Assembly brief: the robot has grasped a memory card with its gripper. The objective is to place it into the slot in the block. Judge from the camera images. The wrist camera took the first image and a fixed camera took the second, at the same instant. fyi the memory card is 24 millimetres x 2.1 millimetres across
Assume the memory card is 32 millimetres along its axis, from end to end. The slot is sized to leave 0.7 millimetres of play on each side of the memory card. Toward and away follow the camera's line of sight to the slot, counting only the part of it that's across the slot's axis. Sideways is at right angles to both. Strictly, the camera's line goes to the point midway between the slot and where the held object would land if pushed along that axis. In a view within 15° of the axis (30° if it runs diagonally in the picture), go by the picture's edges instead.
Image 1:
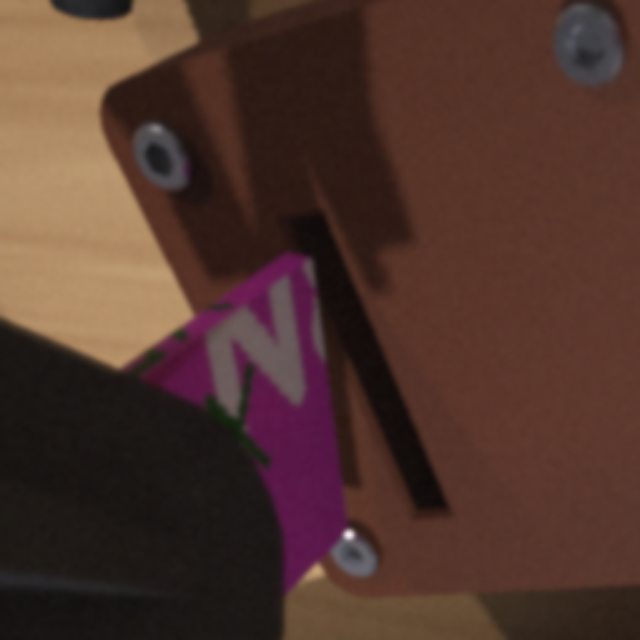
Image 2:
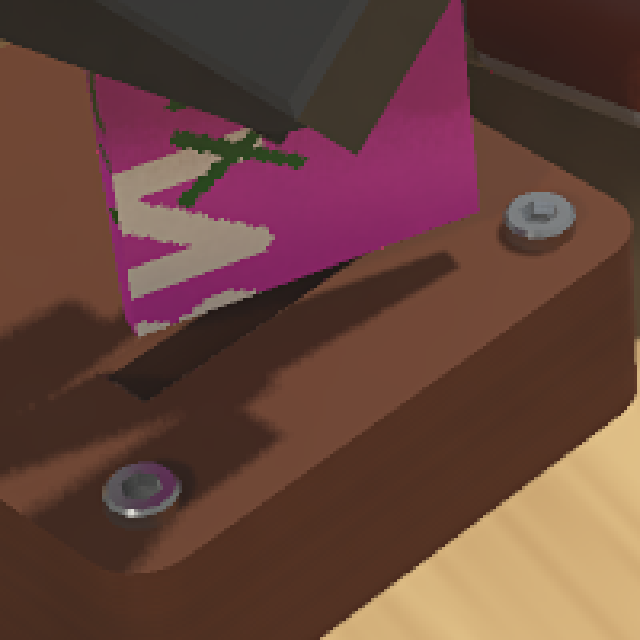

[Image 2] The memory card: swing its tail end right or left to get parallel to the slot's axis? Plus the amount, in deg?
1° right
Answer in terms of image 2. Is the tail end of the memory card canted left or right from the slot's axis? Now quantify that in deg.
1° left
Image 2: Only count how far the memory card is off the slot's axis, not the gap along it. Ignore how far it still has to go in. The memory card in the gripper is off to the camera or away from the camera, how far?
To the camera, 2 mm.
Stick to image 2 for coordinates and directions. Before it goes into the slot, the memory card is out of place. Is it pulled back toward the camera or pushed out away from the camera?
Pulled back
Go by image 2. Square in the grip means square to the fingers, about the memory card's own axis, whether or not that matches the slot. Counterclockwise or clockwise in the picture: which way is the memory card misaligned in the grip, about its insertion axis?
clockwise
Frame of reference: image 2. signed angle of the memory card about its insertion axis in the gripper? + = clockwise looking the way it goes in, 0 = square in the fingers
+19°
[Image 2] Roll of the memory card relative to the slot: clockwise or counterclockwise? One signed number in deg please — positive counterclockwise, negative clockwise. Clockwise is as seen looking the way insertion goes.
-19
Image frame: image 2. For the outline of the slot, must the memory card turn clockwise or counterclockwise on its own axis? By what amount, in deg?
19° counterclockwise
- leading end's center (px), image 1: (321, 401)
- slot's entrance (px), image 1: (370, 376)
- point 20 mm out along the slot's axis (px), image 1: (231, 507)
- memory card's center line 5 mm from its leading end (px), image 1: (287, 430)
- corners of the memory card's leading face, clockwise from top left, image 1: (287, 252), (312, 257), (349, 530), (328, 525)
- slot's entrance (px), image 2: (273, 284)
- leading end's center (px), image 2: (305, 266)
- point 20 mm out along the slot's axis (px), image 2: (249, 42)
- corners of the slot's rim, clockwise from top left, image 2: (107, 370), (394, 180), (431, 202), (145, 395)
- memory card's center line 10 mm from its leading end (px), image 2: (290, 147)
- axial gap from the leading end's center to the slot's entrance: 3 mm
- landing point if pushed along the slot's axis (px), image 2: (308, 303)
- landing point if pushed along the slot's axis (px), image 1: (341, 383)
